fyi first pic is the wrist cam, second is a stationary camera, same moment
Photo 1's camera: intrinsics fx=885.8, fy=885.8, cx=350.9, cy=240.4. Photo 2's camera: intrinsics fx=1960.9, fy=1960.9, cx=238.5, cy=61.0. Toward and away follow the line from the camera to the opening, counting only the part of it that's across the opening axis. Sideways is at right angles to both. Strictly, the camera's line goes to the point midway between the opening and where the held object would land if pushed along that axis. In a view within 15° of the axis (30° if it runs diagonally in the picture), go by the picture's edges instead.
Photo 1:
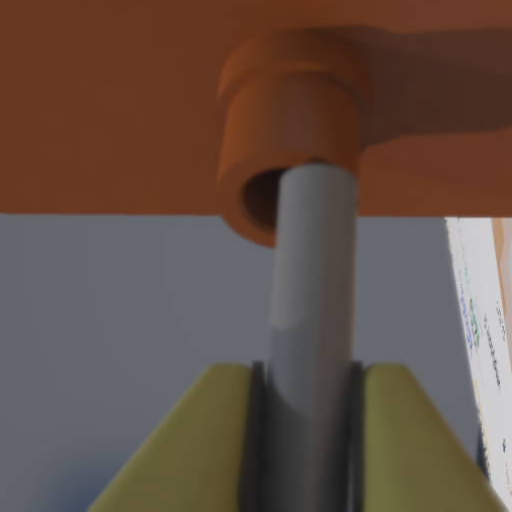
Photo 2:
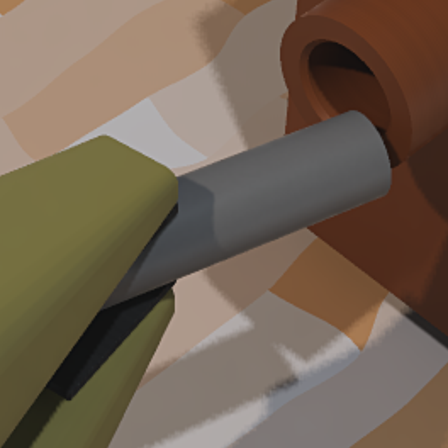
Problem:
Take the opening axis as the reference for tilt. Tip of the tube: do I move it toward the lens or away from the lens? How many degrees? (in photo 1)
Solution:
Away from the lens, 15°
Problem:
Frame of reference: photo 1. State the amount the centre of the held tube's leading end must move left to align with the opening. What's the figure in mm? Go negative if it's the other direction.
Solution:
4.2
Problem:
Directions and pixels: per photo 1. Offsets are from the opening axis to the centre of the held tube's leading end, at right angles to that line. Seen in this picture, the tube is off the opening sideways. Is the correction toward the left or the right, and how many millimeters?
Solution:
Toward the left, 4.2 mm
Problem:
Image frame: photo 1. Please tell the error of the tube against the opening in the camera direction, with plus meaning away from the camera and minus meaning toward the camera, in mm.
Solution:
-5.6 mm
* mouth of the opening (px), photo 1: [287, 203]
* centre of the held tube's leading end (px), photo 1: [319, 184]
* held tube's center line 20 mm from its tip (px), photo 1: [312, 323]
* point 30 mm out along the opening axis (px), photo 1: [272, 386]
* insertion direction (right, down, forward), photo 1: [0.01, -0.75, 0.66]
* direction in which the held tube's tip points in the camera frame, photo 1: [0.03, -0.90, 0.44]
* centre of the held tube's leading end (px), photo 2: [365, 153]
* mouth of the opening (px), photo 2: [344, 94]
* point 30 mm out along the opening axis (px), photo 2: [152, 231]
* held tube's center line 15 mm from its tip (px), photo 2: [251, 198]
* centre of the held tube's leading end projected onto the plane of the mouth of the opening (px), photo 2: [374, 147]
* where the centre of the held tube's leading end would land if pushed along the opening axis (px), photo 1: [319, 176]
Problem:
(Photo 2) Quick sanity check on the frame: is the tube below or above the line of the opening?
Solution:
Below
